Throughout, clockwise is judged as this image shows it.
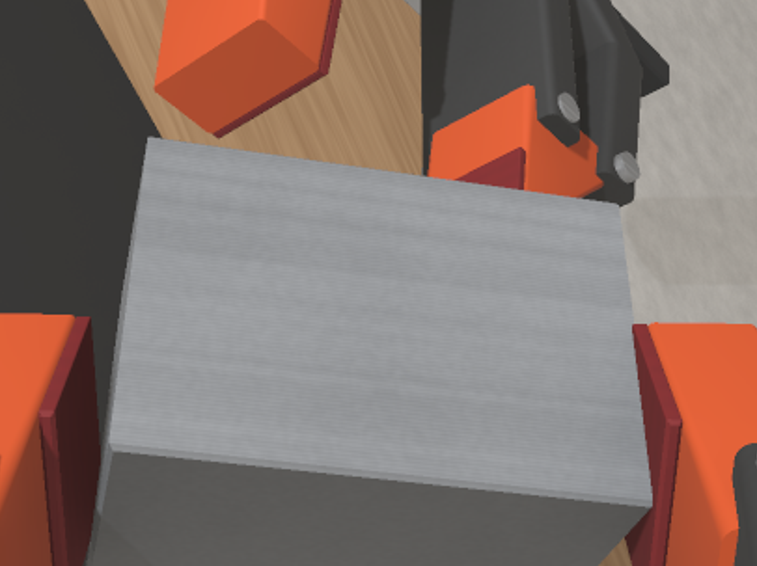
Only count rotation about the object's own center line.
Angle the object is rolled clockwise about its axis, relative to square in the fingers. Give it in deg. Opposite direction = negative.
+12
